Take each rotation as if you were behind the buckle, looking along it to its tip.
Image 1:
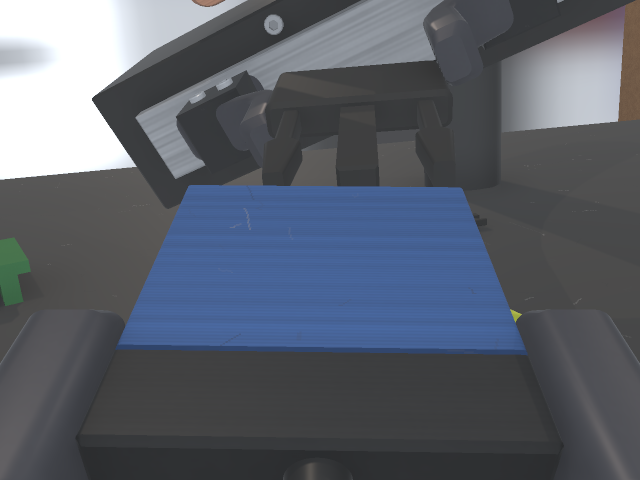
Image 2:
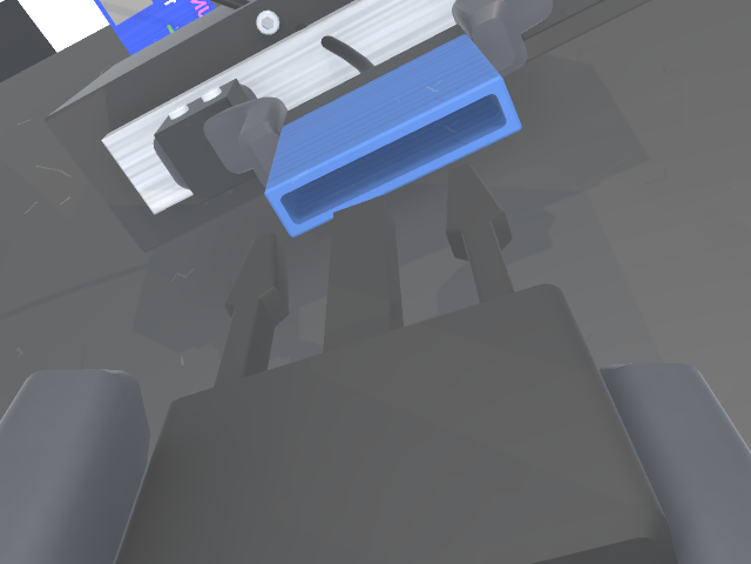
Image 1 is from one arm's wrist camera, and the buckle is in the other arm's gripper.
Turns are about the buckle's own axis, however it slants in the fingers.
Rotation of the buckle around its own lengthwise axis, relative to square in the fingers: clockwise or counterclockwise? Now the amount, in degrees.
21° counterclockwise
